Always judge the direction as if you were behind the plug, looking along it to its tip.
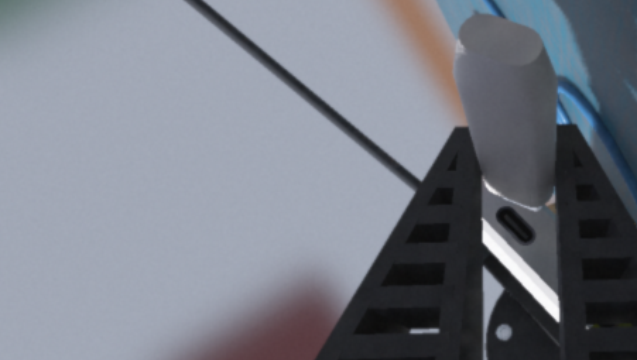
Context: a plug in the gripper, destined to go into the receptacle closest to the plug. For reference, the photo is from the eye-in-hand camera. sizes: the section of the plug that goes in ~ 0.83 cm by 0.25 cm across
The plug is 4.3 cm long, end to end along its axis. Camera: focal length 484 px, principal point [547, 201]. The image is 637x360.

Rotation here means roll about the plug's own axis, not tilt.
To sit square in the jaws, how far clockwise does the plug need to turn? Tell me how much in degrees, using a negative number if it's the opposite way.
-25

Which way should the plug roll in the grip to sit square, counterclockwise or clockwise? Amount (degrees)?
25° counterclockwise

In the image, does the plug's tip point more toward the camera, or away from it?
away
